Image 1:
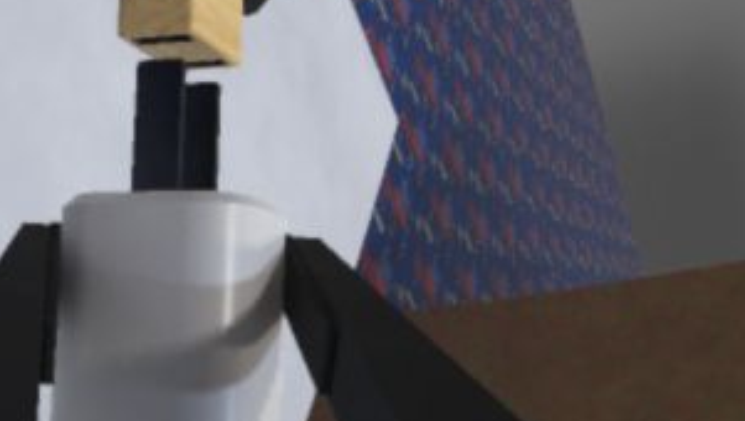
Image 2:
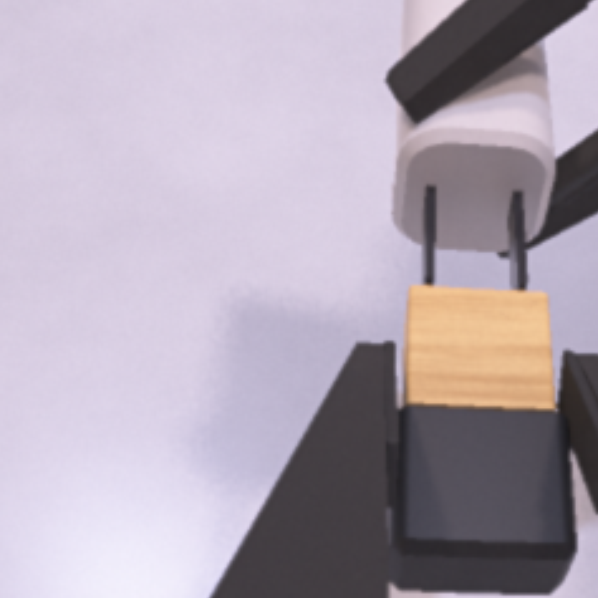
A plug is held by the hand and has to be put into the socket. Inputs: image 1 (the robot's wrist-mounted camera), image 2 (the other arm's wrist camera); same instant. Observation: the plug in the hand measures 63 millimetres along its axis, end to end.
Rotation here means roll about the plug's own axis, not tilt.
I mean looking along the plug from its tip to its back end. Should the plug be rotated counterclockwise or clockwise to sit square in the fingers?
Counterclockwise
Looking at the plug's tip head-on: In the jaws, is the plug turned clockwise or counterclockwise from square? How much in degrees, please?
Clockwise, 29 degrees
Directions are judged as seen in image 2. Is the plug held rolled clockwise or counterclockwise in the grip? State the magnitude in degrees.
Clockwise, 29 degrees
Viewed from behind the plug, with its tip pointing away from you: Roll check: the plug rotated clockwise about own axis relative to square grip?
No
